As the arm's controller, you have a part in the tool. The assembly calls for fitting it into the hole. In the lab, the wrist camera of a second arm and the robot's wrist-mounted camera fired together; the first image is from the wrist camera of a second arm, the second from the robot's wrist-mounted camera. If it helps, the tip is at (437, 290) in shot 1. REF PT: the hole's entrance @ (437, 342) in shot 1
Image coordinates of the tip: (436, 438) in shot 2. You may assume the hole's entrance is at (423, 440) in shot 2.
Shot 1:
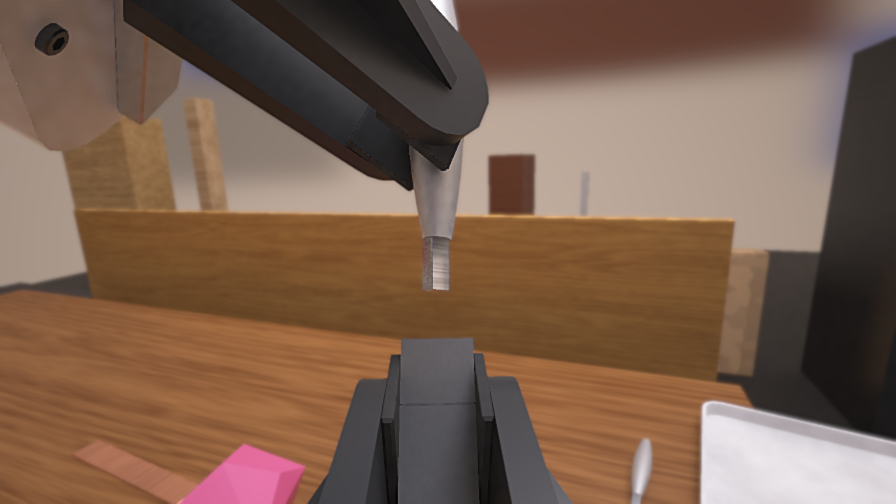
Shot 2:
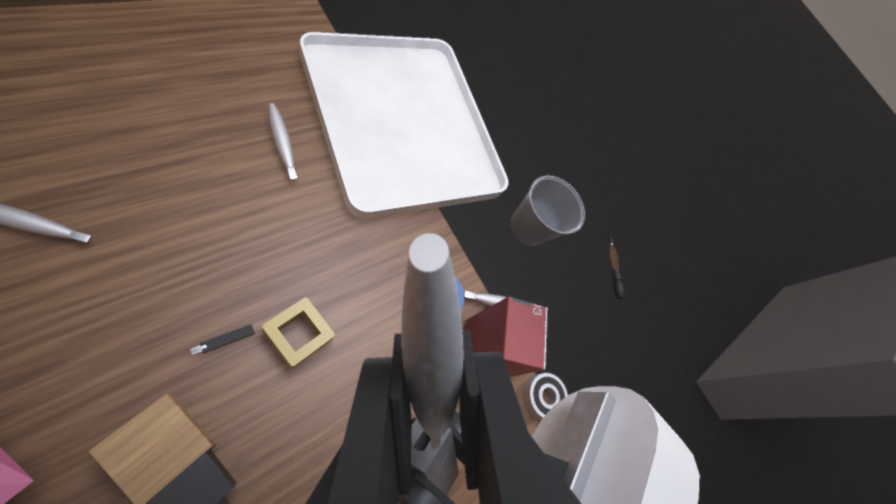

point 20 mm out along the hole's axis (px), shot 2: (413, 411)
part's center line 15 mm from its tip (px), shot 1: (436, 214)
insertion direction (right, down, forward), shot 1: [0.02, 0.94, -0.34]

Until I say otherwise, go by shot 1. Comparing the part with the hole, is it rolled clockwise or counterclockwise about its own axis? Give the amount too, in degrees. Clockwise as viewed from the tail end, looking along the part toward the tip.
32° counterclockwise
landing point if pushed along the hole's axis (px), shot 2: (439, 450)
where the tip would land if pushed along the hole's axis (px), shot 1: (438, 338)

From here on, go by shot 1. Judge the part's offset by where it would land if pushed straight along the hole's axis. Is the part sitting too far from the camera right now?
No
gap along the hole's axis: 8.8 mm
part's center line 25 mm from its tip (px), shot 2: (435, 403)
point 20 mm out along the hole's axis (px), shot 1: (436, 244)

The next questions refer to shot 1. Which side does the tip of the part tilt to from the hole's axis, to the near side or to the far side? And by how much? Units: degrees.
5° to the far side

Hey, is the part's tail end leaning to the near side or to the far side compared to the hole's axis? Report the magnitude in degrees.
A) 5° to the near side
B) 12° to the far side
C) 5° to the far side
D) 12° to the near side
A
